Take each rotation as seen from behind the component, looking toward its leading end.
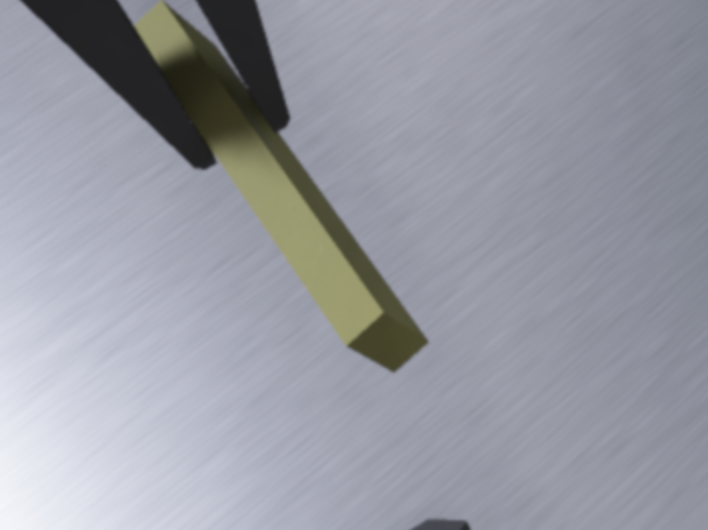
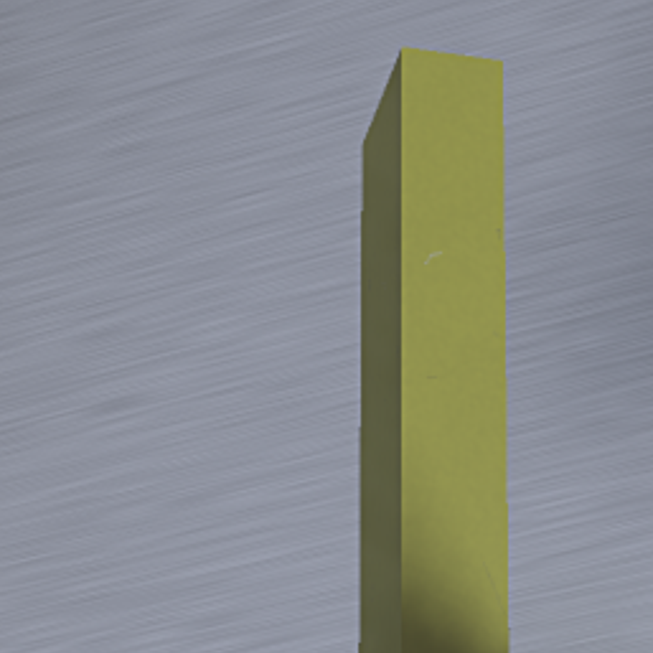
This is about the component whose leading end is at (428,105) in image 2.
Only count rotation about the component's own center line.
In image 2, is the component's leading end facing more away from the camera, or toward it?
away
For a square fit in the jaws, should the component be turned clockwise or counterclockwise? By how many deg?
17 degrees counterclockwise
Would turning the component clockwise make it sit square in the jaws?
no
